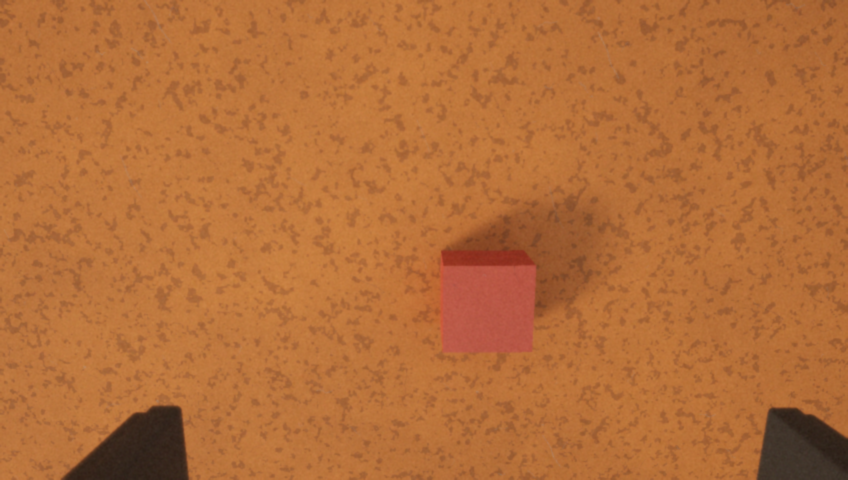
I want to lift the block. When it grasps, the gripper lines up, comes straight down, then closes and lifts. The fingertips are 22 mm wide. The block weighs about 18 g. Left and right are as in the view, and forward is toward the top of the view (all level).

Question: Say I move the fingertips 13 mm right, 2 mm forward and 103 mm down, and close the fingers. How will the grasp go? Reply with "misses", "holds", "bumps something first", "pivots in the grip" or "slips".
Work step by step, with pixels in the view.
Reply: Open fingertips: [343, 283] and [617, 285]
Their height above the table: 4 mm
Way in: clear.
The fingers overlap it by 17 mm from their tips.
Width at the pads: 30 mm
Once gripped, the pads press on it head-on.
Weight: about 18 g
Center of mass: [484, 299], 4 mm horizontally from the middle of where it's gripped
The pads can hold that.
Answer: holds
